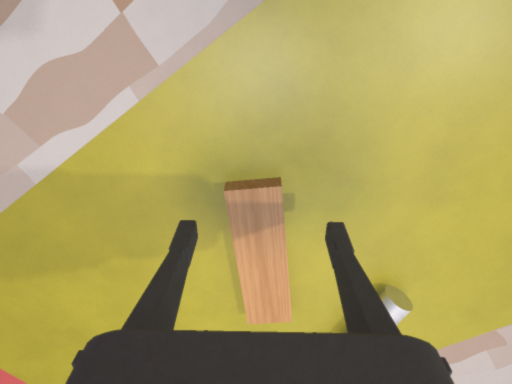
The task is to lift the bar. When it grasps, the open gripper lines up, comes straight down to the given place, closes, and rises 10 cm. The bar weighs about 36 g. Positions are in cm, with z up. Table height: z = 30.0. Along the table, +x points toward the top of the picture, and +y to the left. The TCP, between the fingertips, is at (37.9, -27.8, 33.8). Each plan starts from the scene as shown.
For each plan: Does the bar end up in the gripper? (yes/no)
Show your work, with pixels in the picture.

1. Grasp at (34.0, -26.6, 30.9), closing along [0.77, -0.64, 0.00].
Open fingertips: (214, 277) and (279, 216)
Their height above the table: 0.9 cm
Way in: a finger hits the bar at (280, 206).
Answer: no

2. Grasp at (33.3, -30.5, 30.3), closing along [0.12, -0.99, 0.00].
Open fingertips: (248, 255) and (348, 248)
Their height above the table: 0.3 cm
Way in: a finger hits the bar at (247, 270).
Answer: no
